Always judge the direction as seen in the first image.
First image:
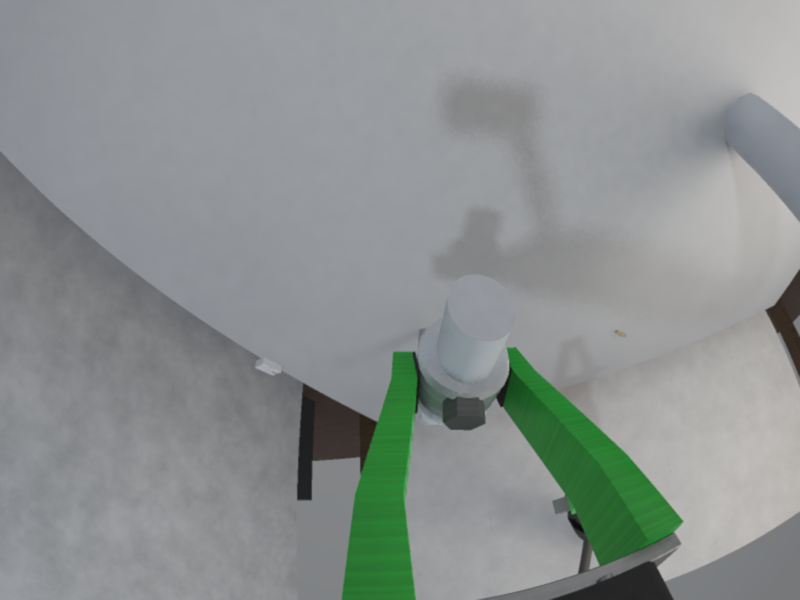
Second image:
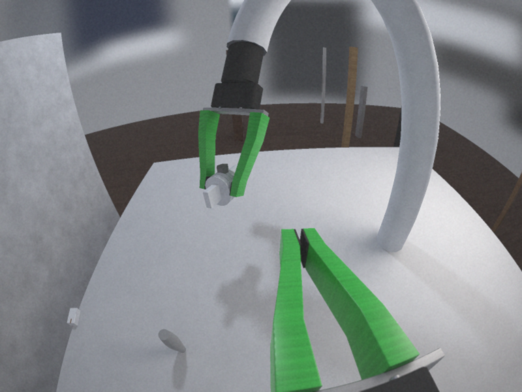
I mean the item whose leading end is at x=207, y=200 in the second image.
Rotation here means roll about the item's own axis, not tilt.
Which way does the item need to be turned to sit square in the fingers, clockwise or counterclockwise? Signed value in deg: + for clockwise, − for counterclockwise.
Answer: -7

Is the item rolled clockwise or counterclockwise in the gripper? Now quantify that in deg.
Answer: clockwise, 7°
